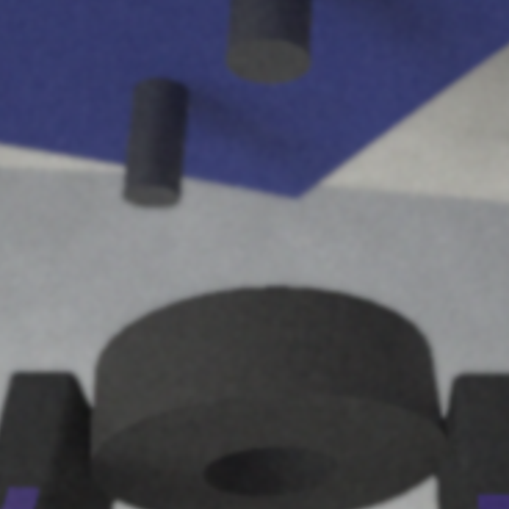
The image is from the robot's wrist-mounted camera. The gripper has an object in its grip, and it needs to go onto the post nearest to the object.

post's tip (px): (268,62)
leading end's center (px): (264,378)
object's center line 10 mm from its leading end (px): (270,468)
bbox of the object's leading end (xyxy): [95, 283, 432, 444]
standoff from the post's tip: 3.52 cm
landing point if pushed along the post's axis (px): (273,79)
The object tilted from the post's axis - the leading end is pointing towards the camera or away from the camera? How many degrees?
away, 17°
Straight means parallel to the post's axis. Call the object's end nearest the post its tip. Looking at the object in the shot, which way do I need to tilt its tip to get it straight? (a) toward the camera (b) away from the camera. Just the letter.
a
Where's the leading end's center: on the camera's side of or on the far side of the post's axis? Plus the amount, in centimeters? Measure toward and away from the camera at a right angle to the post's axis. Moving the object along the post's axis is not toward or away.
far side, 0.37 cm
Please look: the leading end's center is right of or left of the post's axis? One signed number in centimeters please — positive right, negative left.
0.07
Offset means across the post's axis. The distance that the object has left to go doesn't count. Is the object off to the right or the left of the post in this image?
The right
